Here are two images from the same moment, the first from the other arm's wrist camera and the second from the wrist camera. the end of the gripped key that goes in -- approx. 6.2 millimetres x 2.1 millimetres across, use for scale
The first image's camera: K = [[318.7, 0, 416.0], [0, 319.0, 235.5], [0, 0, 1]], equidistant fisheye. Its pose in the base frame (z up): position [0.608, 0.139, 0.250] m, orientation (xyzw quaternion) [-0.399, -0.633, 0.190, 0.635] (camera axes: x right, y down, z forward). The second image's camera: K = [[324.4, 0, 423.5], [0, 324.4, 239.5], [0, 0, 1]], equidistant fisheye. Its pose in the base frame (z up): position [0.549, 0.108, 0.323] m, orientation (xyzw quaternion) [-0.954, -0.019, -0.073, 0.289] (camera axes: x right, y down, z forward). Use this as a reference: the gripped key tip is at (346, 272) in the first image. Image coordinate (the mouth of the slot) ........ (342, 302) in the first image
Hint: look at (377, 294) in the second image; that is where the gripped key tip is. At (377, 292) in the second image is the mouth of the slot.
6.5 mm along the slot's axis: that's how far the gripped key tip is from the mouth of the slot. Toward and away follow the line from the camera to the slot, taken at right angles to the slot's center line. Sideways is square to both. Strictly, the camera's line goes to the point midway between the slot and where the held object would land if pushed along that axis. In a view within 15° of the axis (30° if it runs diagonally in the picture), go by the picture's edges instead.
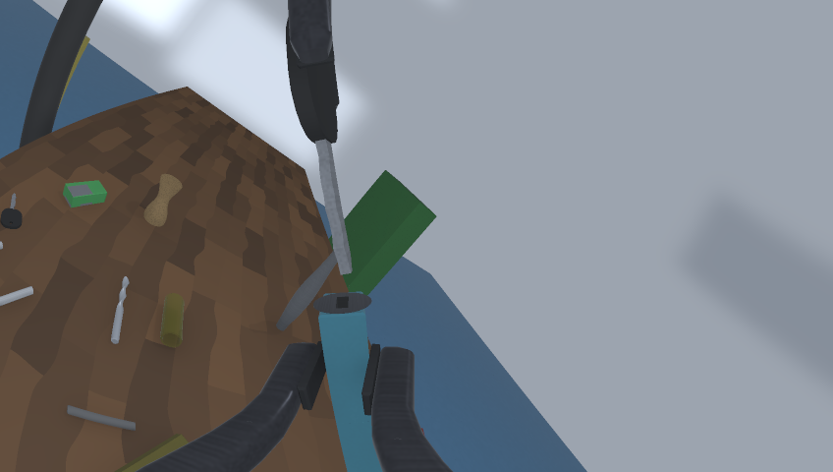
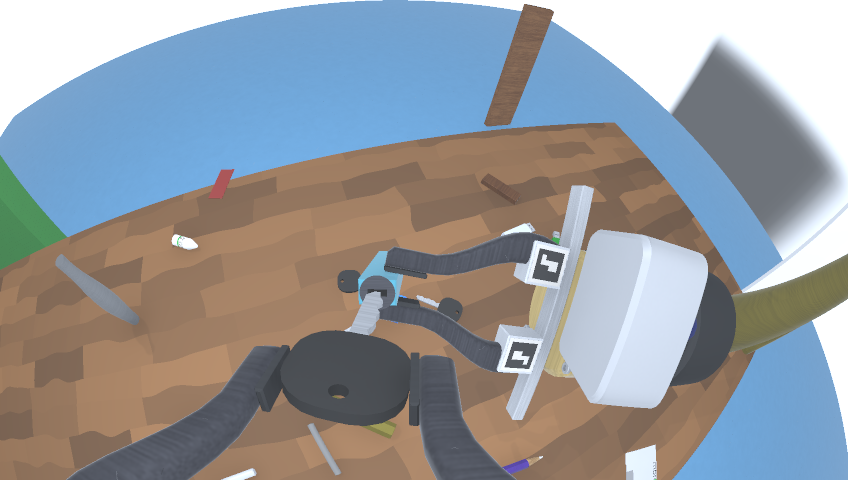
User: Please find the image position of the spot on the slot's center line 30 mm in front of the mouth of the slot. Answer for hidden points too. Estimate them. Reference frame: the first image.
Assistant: (333, 152)

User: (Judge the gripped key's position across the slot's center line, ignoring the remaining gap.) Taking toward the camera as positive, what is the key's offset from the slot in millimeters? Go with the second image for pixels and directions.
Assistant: 1.6 mm

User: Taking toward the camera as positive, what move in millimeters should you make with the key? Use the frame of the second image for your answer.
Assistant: -1.6 mm

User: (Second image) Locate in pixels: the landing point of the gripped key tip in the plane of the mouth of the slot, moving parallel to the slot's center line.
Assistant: (380, 289)

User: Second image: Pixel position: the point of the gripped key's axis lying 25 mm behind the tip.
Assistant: (361, 336)

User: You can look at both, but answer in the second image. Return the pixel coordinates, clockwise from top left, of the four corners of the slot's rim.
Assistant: (367, 288), (387, 289), (387, 296), (367, 296)

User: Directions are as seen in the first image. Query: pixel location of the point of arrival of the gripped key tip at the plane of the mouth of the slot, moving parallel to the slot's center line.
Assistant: (349, 303)

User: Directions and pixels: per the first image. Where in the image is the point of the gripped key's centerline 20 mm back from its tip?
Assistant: (327, 172)

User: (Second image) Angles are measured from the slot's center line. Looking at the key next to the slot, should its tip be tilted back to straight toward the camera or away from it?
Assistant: Its tip should be tilted back away from the camera.

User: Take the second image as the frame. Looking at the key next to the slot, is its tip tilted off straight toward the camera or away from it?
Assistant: Its tip is tilted off toward the camera.
